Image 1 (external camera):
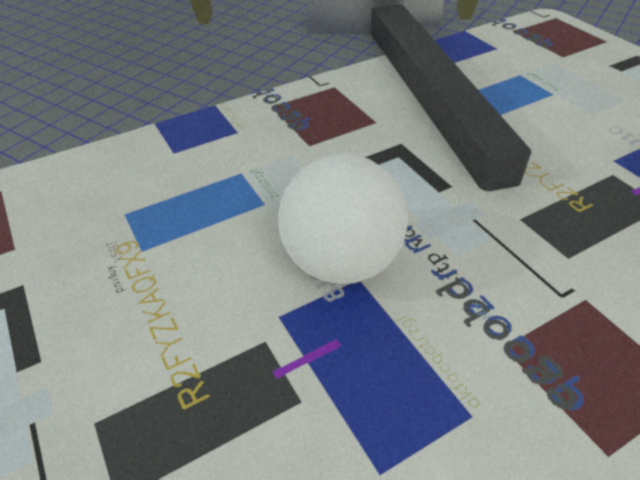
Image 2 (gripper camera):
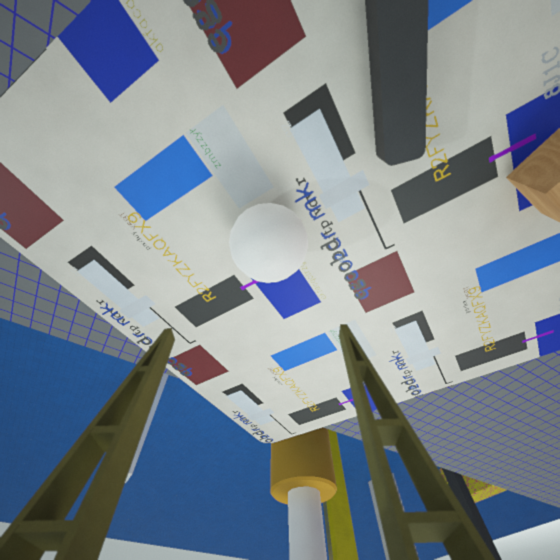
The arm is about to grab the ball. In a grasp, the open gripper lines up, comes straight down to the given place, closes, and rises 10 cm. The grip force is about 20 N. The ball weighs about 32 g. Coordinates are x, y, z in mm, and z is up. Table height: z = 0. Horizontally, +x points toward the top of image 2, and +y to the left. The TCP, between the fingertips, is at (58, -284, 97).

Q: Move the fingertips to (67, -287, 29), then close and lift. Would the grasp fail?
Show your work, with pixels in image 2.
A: Open fingertips: (210, 235) and (324, 232)
Their height above the table: 29 mm
Way in: clear.
The fingers overlap it by 17 mm from their tips.
Width at the pads: 43 mm
Once gripped, the pads press on it about 20° from head-on.
Weight: about 32 g
Center of mass: (268, 243), 8 mm horizontally from the middle of where it's gripped
The pads can hold that.
Answer: No

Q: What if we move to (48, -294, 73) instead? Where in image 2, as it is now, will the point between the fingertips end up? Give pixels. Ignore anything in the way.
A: (280, 310)
